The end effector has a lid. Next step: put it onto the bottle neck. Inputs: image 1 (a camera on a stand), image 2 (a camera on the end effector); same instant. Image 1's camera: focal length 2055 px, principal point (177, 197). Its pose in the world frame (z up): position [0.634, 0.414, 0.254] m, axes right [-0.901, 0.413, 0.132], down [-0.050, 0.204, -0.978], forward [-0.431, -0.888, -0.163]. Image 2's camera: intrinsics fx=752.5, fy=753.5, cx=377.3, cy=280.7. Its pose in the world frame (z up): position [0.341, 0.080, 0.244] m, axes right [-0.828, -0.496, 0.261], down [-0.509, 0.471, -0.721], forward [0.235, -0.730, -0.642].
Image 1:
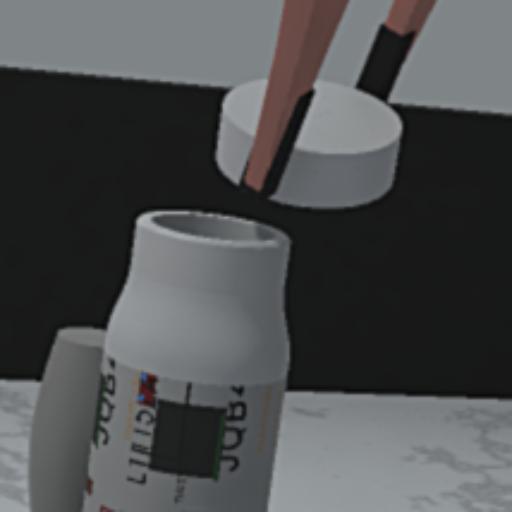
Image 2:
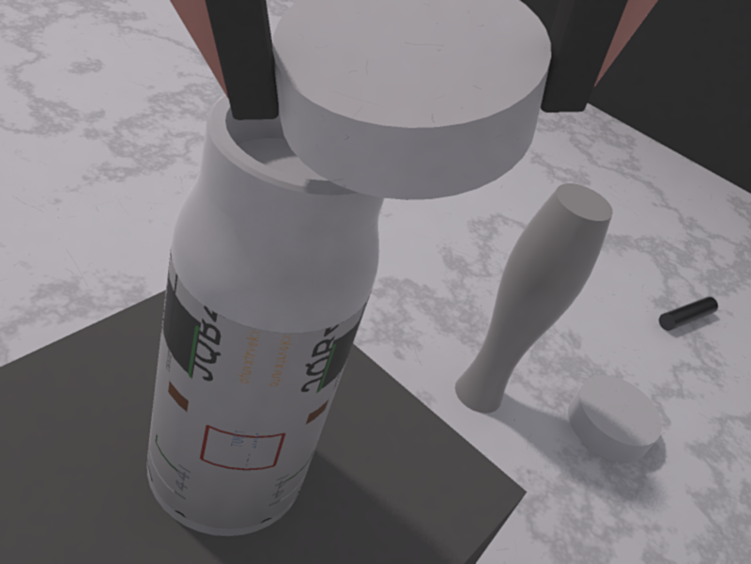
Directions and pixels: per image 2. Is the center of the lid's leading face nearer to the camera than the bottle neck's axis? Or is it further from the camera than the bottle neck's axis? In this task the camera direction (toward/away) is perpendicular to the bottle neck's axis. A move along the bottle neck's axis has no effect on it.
Nearer
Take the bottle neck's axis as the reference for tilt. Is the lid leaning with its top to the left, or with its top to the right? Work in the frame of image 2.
Top to the left
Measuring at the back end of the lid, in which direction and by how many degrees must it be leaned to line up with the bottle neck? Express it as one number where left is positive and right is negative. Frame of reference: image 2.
-13°
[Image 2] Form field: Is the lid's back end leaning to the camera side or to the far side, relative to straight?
The back end leans 11° to the camera side.
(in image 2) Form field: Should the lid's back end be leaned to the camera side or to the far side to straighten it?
The back end should be leaned 11° to the far side.
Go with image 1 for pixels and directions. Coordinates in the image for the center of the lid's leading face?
(304, 167)
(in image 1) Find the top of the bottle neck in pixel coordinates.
(214, 227)
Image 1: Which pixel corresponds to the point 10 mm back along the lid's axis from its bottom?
(309, 131)
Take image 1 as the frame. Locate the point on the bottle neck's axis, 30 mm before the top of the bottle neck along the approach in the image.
(230, 108)
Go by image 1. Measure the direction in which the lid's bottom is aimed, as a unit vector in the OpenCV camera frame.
[-0.11, 0.89, 0.45]
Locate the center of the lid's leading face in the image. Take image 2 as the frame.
(408, 112)
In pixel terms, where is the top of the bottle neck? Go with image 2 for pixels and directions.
(305, 132)
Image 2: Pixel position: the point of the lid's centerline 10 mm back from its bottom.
(410, 63)
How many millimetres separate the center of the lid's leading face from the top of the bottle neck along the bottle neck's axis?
17.2 mm
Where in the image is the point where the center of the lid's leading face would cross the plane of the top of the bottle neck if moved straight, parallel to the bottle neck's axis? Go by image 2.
(382, 190)
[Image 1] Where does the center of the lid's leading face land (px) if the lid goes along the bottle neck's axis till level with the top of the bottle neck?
(294, 234)
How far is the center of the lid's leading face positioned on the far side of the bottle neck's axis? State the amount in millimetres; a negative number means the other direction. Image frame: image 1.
6.6
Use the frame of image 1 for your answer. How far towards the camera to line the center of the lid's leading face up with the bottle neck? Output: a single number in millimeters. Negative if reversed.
6.6
